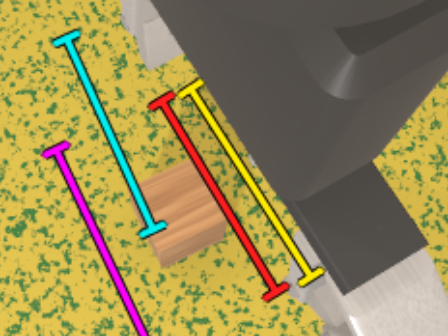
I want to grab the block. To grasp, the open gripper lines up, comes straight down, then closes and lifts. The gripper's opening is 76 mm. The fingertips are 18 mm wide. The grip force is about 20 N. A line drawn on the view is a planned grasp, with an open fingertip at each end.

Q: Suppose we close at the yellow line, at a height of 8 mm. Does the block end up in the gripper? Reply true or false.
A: false
